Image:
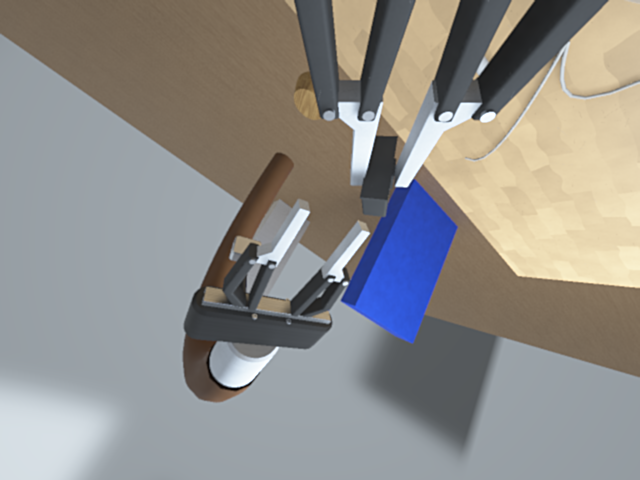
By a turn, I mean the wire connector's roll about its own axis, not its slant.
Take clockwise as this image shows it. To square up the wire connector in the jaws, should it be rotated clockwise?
No

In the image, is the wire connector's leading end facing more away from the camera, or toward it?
Away

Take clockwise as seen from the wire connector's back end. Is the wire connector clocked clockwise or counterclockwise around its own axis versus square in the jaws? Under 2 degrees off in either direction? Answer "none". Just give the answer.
Clockwise
